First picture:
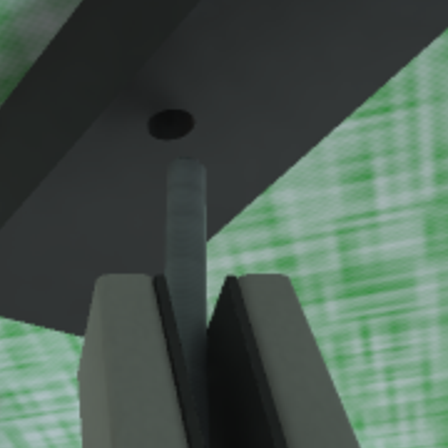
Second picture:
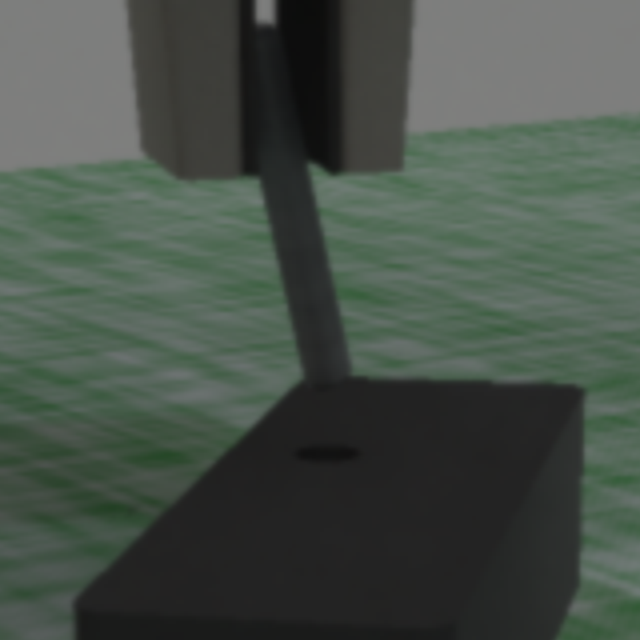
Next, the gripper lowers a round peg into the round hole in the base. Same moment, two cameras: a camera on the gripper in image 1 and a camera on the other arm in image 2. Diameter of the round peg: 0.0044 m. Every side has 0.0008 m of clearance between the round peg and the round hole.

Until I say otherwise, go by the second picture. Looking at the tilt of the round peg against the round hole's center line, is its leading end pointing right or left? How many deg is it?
11 deg right
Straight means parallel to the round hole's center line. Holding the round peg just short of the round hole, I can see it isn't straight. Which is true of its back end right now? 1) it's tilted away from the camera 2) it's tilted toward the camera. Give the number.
2
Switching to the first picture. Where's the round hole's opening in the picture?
[170, 124]
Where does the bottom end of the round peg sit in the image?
[186, 164]
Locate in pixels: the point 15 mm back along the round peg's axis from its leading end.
[185, 286]
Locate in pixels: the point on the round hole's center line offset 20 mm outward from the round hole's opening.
[212, 276]
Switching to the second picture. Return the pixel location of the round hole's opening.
[327, 453]
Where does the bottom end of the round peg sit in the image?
[330, 383]
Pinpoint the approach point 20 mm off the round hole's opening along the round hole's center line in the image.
[325, 223]
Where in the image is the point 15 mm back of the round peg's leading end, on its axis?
[293, 217]
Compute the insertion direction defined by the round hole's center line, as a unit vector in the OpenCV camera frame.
[0.01, 0.93, 0.37]
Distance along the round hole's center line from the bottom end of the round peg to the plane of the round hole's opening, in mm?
6.2 mm
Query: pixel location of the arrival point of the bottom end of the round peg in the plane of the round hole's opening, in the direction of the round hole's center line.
[330, 452]
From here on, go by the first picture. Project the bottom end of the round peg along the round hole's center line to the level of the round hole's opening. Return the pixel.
[174, 122]
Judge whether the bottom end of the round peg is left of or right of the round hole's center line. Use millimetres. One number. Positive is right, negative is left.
0.5
